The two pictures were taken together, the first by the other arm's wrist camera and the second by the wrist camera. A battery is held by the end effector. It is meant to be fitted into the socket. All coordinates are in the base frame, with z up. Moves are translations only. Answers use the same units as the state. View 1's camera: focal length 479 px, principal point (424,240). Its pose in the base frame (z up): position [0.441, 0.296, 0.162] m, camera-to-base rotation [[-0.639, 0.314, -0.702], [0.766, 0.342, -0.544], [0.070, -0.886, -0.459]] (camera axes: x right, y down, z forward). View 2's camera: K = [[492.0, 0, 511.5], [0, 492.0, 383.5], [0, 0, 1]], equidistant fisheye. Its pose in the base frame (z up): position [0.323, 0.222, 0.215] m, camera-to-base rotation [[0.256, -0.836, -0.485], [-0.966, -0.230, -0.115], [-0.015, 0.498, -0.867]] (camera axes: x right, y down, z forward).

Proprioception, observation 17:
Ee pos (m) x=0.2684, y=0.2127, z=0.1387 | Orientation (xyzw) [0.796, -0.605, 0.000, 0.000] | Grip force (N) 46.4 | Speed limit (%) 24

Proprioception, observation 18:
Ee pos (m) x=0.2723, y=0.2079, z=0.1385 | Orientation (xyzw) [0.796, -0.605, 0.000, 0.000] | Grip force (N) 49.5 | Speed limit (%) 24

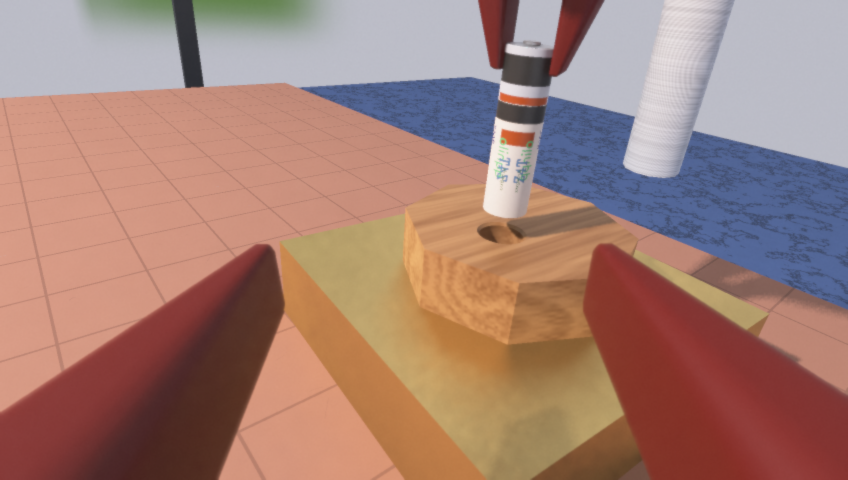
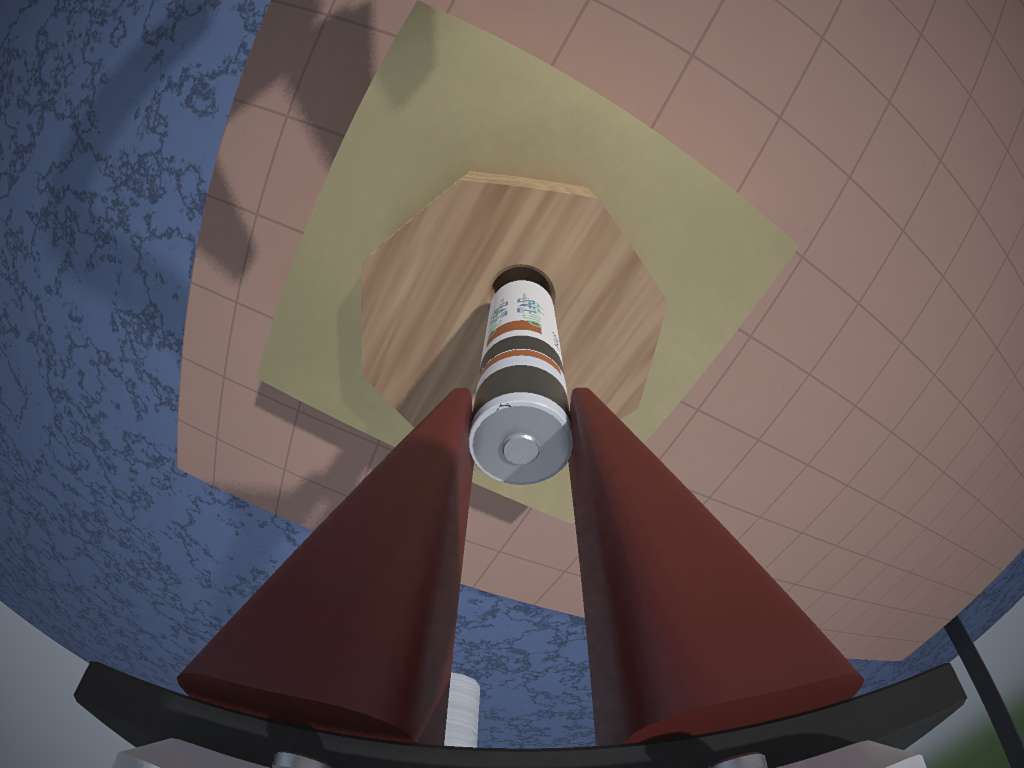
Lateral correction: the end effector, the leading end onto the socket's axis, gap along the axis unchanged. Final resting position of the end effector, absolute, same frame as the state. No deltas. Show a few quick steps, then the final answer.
Now at x=0.2723, y=0.2079, z=0.1385
Move by x=-0.0001, y=0.0003, z=0.0000
x: 0.2723 - 0.0001 = 0.2722
y: 0.2079 + 0.0003 = 0.2082
z: 0.1385 + 0.0000 = 0.1385
Answer: x=0.2722, y=0.2082, z=0.1385
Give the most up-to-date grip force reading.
49.5 N
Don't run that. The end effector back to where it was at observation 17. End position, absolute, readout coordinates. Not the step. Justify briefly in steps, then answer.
Now at x=0.2723, y=0.2079, z=0.1385
Move by x=-0.0039, y=0.0048, z=0.0002
x: 0.2723 - 0.0039 = 0.2684
y: 0.2079 + 0.0048 = 0.2127
z: 0.1385 + 0.0002 = 0.1387
Answer: x=0.2684, y=0.2127, z=0.1387
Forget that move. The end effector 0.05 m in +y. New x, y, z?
x=0.2723, y=0.2579, z=0.1385
